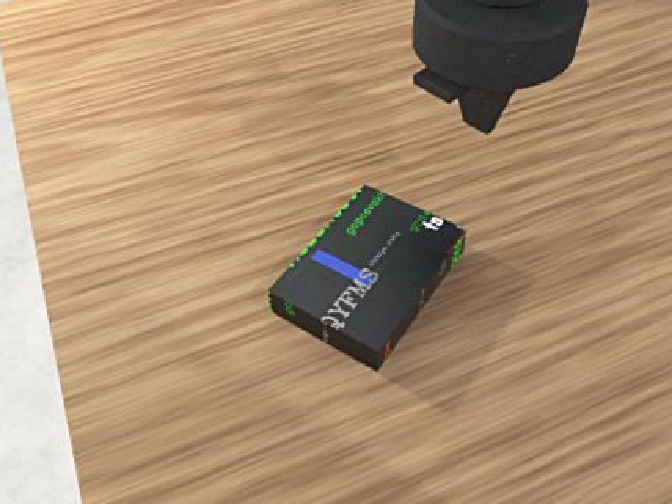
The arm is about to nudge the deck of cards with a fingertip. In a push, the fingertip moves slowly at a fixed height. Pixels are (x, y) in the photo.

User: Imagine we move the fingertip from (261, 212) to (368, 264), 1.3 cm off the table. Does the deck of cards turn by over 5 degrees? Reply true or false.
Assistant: false
